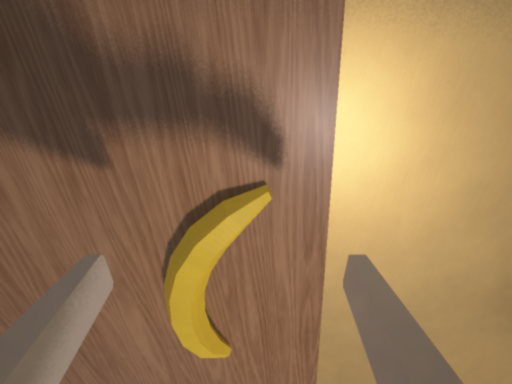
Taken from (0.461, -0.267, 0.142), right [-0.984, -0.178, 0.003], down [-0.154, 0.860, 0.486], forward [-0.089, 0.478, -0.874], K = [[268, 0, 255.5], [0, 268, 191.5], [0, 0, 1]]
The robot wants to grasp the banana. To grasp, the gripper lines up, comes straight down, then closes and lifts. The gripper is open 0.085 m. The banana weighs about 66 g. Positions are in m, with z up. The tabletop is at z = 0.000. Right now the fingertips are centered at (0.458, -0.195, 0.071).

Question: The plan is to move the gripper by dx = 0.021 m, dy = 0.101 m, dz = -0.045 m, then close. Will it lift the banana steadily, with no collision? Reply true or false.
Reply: false

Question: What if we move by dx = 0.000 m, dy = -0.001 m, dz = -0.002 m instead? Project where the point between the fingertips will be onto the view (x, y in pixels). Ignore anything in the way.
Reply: (228, 263)

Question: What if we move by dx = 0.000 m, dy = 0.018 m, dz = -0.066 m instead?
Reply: (233, 210)
